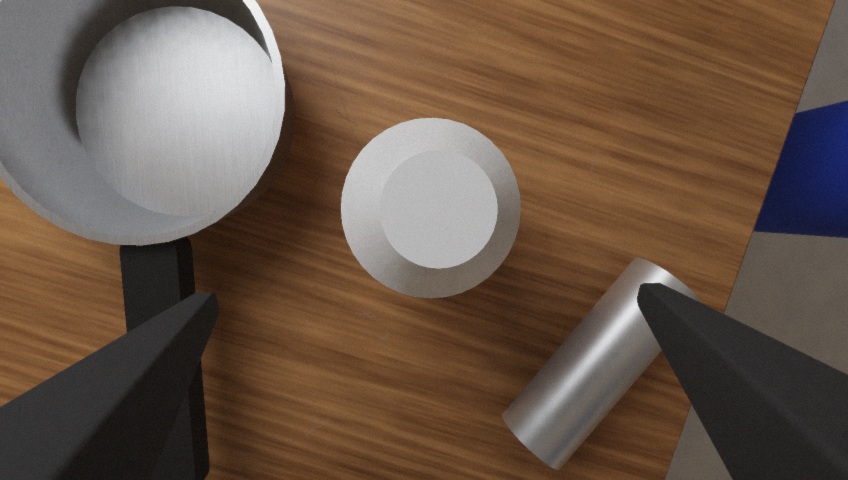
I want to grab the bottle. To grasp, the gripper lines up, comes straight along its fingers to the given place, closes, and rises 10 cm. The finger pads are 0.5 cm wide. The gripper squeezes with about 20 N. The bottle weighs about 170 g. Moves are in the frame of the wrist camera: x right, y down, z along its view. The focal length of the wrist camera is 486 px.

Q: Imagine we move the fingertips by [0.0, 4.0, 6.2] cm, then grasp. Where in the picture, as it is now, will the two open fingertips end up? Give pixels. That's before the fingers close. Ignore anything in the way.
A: [291, 393] and [559, 386]

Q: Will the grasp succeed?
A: No

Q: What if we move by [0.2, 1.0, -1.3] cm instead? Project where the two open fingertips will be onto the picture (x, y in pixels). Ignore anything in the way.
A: [199, 362] and [675, 350]

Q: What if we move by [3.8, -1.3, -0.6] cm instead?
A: [385, 241] and [826, 233]

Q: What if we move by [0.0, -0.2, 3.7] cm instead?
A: [269, 277] and [585, 270]

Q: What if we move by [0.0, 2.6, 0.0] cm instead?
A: [217, 419] and [638, 406]

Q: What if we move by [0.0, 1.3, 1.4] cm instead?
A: [241, 344] and [614, 334]

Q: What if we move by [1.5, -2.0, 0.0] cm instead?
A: [285, 211] and [704, 204]

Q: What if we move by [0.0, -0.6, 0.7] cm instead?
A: [230, 271] and [625, 263]
